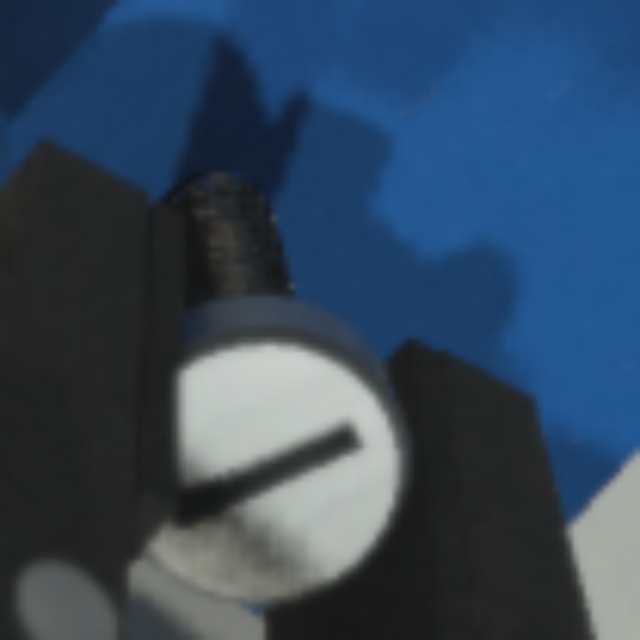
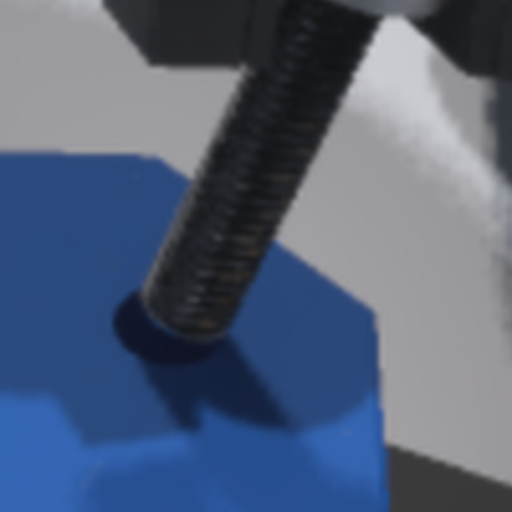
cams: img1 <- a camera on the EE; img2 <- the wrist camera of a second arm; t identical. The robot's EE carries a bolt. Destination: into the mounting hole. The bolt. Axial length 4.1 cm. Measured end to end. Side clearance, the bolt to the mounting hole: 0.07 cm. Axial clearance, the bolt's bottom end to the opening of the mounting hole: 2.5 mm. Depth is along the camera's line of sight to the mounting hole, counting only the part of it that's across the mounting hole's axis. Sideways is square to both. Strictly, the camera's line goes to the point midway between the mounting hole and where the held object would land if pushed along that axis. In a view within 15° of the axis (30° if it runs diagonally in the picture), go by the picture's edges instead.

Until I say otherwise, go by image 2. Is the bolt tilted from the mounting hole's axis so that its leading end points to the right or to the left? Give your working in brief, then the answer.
Leading end at (184, 310)
30 mm back along its center line: (325, 17)
If it were straight, that would be at (200, 23)
The difference has a component of 125.5 px to the right
At about 13.59 px/mm, that's 125.5 / 13.59 = 9.2 mm
Its rear end leans asin(9.2 / 30) = 18° that way, so its leading end points to the left
Final answer: left

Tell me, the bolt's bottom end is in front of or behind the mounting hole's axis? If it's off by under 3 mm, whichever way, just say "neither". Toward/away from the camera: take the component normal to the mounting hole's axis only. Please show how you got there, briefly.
Image 2: leading end at (184, 310), mounting hole at (170, 323)
Image 1: leading end at (219, 228), mounting hole at (208, 230)
Let g be the gap along the axis, d the offset away from image 2's camera, and s the offset to the right in image 2
s ≈ 1.0 mm
In image 2 it looks 1.1 mm out along the axis: 0.7 g + 0.71 d = 1.1
In image 1 it looks 0.7 mm across the axis (right is positive): -0.99 d - 0.14 s = 0.7
Solving: g = 2.4 mm, d = -0.8 mm
Final answer: neither

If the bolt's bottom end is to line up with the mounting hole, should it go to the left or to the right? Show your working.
Leading end at (184, 310), mounting hole at (170, 323)
Gap along the axis ≈ 2.5 mm
Pushed straight in, it lands at (183, 332)
Its miss has a component of 12.8 px to the right
Scale that way ≈ 12.43 px/mm
Offset = 12.8 / 12.43 = 1.0 mm
Final answer: left

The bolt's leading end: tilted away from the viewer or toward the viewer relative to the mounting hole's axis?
toward

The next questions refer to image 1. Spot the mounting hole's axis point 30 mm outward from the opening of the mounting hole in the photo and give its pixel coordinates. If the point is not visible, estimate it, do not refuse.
(384, 444)

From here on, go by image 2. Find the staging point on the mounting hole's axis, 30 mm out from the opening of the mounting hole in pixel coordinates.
(185, 40)

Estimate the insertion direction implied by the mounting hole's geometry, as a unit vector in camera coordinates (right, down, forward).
[0.01, 0.76, 0.65]

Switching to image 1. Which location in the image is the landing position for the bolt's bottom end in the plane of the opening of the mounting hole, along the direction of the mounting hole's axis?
(207, 213)
